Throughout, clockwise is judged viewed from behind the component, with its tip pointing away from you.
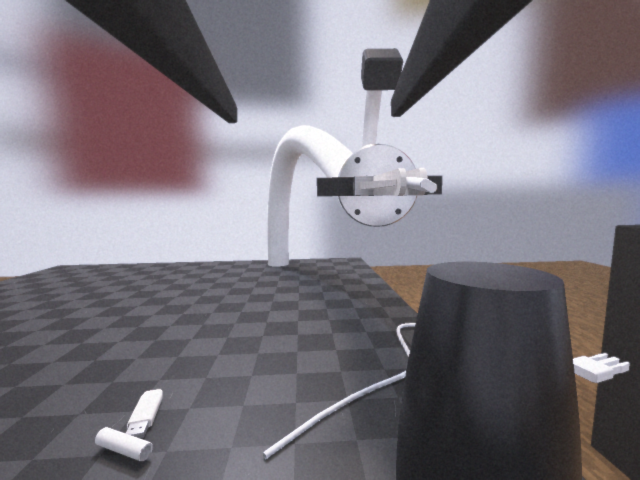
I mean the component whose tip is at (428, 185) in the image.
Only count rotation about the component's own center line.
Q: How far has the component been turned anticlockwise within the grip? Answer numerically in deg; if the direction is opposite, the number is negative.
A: 31
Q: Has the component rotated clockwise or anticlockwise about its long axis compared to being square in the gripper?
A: anticlockwise
